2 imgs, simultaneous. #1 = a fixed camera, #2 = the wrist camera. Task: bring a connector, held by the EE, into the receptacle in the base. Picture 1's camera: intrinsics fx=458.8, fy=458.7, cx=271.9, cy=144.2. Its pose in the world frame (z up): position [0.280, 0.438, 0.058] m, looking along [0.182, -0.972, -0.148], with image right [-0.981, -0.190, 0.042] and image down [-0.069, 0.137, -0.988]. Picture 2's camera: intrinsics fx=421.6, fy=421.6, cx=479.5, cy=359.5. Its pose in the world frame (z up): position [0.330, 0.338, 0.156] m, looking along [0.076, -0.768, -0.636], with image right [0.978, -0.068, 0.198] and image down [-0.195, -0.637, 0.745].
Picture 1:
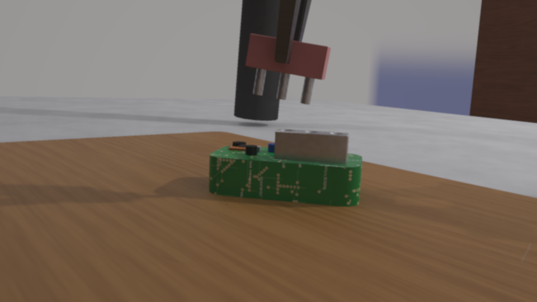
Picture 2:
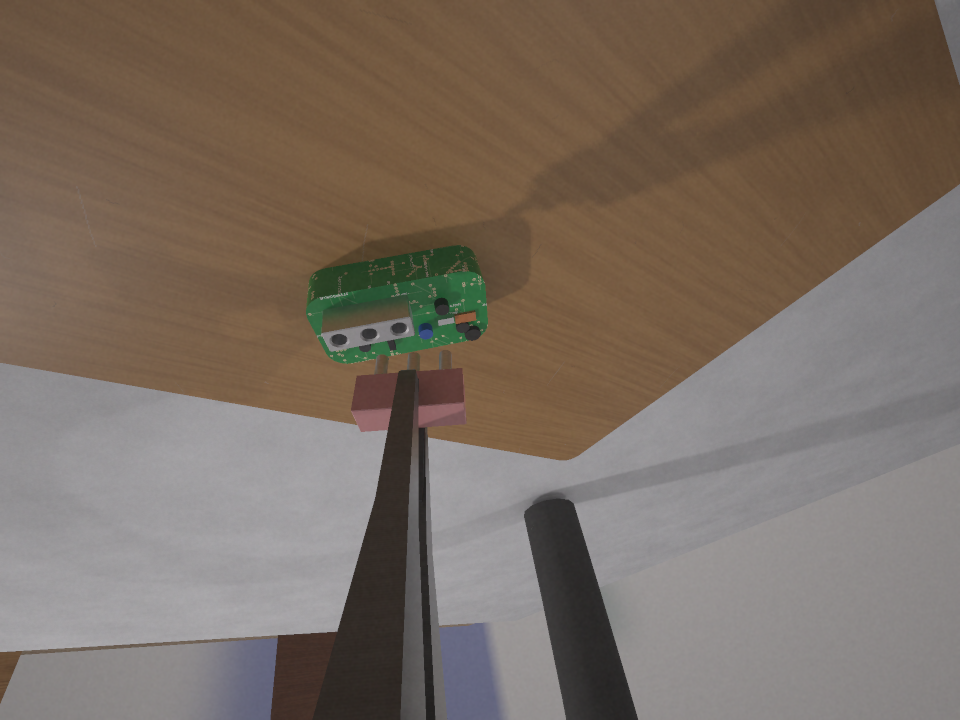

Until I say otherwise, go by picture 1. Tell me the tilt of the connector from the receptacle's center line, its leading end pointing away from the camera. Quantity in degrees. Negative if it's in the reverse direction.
3
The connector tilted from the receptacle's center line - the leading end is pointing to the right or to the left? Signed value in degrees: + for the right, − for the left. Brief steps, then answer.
Leading end at [281, 99]
10 mm back along its center line: [284, 78]
If it were straight, that would be at [281, 78]
The difference has a component of 2.7 px to the right
At about 2.07 px/mm, that's 2.7 / 2.07 = 1.3 mm
Its back end leans asin(1.3 / 10) = 7° that way, so its leading end points to the left
So: -7
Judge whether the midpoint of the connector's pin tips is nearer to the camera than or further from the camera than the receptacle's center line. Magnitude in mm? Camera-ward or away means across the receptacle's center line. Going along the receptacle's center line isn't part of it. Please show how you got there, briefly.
Picture 1: leading end at [281, 99], receptacle at [312, 131]
Picture 2: leading end at [414, 356], receptacle at [369, 335]
Let g be the gap along the axis, d the offset away from picture 1's camera, and s the offset to the right in picture 1
s ≈ -16.0 mm
In picture 1 it looks 15.2 mm out along the axis: 0.99 g + 0.12 d = 15.2
In picture 2 it looks 8.6 mm out along the axis: 0.71 g + 0.66 d + 0.25 s = 8.6
Solving: g = 15.0 mm, d = 3.0 mm
So: 3.0 mm further
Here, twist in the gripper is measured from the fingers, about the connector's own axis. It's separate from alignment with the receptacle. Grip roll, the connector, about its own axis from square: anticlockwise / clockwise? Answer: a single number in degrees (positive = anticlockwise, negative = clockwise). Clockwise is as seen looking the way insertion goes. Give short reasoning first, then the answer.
Across its leading end, its midline runs from [253, 93] to [309, 104]
Square in the fingers, that would run from [253, 93] to [309, 104]
So it's rolled about 0°
So: 0
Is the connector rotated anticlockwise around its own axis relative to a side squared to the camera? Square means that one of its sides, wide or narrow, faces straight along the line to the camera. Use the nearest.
No
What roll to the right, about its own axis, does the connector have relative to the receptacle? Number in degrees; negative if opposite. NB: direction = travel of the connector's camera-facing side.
-2
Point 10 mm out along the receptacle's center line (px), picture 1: [313, 111]
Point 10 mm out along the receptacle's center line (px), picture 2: [370, 353]
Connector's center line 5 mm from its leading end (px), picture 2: [413, 366]
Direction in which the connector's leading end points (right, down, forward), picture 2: [-0.06, -0.75, 0.66]
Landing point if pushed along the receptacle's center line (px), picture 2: [410, 328]
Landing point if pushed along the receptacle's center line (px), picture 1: [279, 129]
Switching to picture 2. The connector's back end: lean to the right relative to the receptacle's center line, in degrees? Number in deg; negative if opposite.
-8
